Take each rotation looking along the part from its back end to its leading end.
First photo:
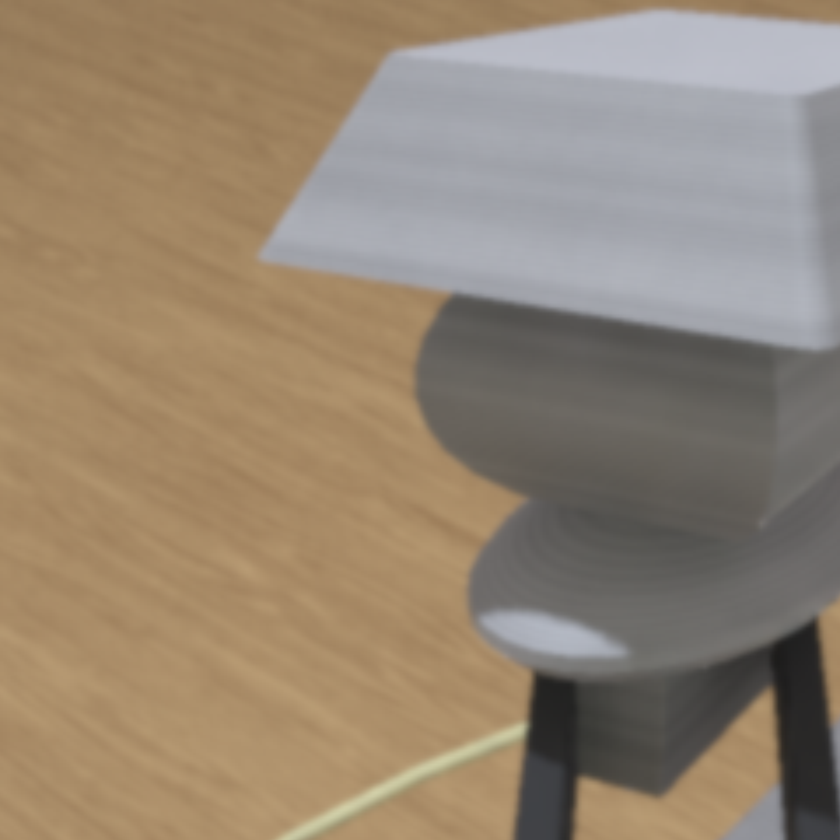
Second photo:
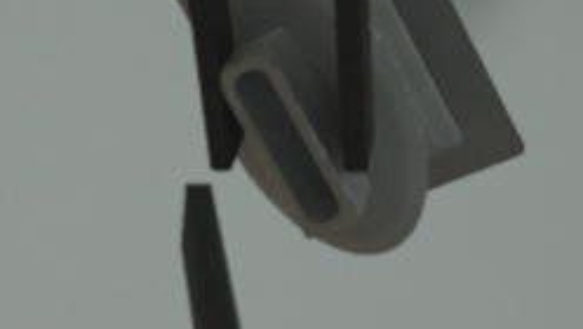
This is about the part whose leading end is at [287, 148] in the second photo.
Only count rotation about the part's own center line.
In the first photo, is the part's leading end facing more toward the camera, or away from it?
away

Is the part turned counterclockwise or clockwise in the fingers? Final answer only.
clockwise

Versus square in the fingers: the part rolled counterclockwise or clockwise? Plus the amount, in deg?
clockwise, 25°

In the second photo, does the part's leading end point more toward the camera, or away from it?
toward
